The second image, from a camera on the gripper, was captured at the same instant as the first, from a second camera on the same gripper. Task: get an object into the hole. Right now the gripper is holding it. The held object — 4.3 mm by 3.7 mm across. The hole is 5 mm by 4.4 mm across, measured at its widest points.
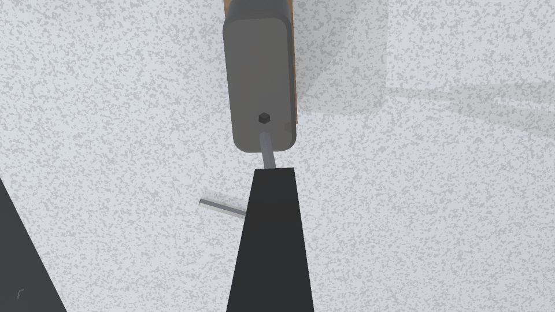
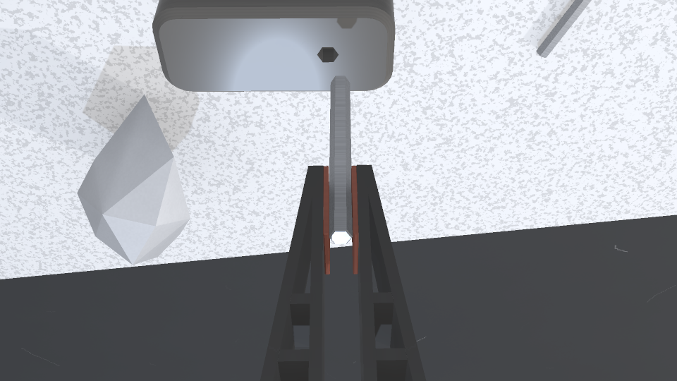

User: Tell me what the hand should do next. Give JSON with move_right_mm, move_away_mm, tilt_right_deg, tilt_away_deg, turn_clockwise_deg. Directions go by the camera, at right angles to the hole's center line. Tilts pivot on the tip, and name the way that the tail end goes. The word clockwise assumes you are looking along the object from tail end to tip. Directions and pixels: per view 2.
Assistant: {"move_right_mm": -2.9, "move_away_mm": 0.2, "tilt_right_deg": 0, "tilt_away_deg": 5, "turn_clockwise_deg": 0}

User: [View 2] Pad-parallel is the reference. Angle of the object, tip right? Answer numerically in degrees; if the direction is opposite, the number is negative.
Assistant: 0
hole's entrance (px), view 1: [264, 118]
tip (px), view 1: [264, 136]
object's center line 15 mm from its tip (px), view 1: [268, 155]
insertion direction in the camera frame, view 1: [-0.01, -0.46, 0.89]
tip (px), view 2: [340, 82]
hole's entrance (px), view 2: [327, 54]
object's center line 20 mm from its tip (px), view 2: [340, 140]
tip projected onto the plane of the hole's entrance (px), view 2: [340, 54]
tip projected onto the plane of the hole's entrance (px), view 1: [264, 125]
